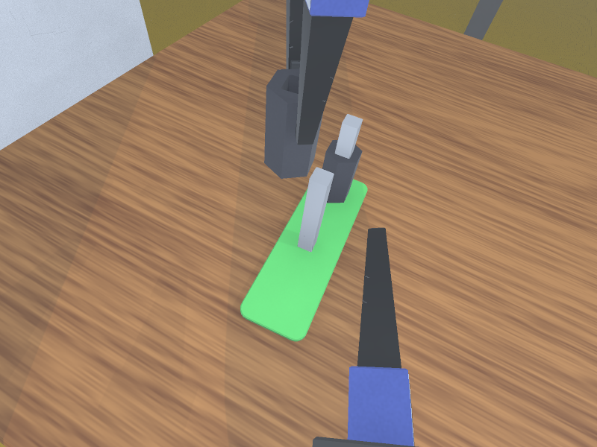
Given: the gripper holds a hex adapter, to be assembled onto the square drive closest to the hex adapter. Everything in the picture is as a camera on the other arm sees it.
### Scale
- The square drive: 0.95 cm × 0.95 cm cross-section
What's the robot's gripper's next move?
Twist the hex adapter 6 degrees clockwise, as seen from its tail end. Shift the hex adapter 15.8 mm to the right and 3.6 mm away from the viewer. Then slide it straight on.
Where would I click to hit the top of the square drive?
[321, 176]
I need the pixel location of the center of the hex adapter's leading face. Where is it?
[289, 161]
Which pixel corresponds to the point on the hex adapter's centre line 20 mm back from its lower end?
[293, 126]
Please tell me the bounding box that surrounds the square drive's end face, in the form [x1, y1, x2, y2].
[308, 166, 334, 186]
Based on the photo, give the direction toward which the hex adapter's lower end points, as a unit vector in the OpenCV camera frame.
[-0.10, 0.57, 0.82]
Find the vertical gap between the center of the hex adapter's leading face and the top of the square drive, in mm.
9.8
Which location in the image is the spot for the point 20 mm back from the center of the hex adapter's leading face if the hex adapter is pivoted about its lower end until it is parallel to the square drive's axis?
[293, 125]
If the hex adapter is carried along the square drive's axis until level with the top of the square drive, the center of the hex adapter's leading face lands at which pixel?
[288, 176]
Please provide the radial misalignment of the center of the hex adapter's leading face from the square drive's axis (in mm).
16.2
